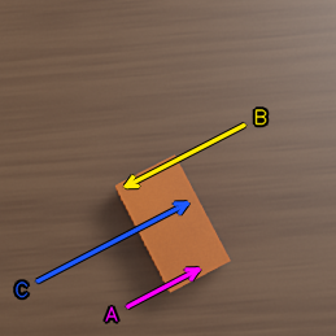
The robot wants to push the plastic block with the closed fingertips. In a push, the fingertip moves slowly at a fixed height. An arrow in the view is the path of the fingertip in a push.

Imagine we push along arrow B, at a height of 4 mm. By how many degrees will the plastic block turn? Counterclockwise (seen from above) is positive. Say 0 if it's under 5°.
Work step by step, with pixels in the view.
The push goes from (243, 125) to (126, 186).
In the view, it goes mostly left.
The center of mass is at (171, 224).
The push's line passes above the center of mass.
Pushing left, above the center of mass, turns it counterclockwise.
Answer: 64
